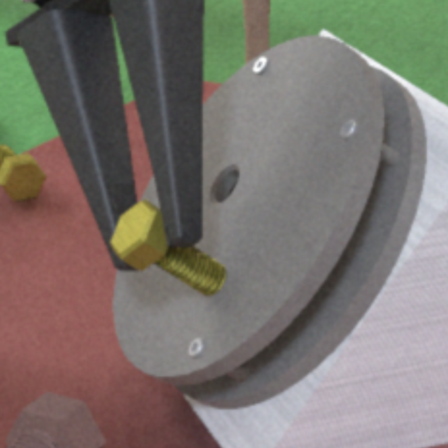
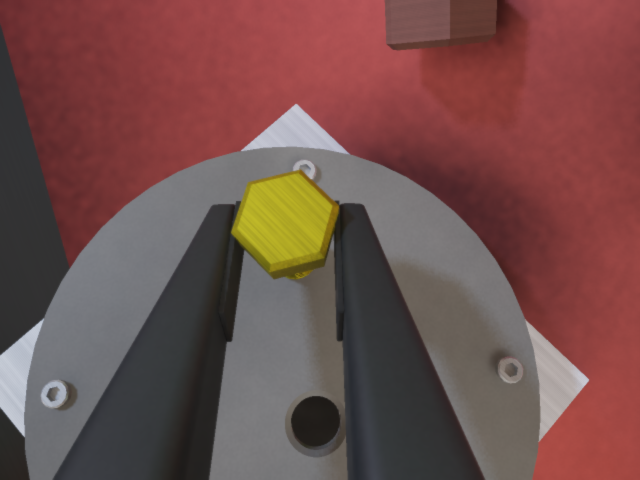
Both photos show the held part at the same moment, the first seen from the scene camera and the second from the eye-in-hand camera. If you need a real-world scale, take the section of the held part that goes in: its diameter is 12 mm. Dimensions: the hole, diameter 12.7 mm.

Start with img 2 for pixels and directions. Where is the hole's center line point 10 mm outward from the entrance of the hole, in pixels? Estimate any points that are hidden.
(318, 428)
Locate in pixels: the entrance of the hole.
(316, 423)
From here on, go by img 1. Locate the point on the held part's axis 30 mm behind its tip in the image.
(146, 237)
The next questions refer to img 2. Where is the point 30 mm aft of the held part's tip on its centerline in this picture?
(287, 227)
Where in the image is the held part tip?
(295, 257)
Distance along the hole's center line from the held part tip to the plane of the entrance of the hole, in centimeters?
0.04 cm
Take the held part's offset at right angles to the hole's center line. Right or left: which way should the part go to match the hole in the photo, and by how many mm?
Right, 5.8 mm
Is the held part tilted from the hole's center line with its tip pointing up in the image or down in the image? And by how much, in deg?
Up, 0.2°
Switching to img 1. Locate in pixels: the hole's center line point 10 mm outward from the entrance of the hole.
(202, 170)
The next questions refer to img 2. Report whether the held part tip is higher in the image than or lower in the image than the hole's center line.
Higher
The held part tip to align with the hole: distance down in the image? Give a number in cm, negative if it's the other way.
4.14
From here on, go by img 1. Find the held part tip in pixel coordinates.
(215, 281)
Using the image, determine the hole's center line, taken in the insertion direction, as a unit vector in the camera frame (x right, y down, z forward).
[0.78, 0.48, 0.41]
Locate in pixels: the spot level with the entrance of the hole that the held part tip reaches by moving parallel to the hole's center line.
(216, 281)
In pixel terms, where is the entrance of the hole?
(224, 184)
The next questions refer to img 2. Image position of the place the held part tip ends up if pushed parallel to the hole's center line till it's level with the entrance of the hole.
(295, 258)
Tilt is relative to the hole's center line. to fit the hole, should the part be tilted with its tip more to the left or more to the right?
left
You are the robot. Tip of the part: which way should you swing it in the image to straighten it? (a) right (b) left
b
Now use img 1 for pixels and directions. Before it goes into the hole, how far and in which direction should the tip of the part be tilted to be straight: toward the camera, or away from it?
1.9° toward the camera
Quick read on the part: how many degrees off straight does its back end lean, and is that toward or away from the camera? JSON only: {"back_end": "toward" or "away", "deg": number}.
{"back_end": "toward", "deg": 1.9}
